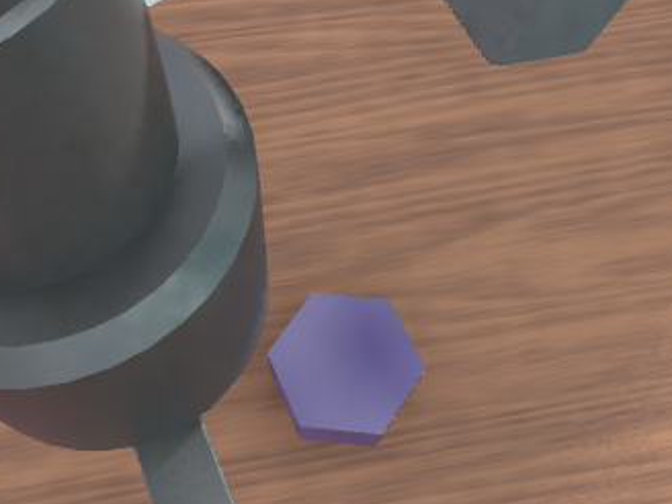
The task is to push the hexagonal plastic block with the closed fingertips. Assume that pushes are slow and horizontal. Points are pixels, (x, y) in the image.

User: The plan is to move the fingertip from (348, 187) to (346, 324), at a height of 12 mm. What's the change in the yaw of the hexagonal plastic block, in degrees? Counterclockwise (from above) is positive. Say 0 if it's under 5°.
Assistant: 0
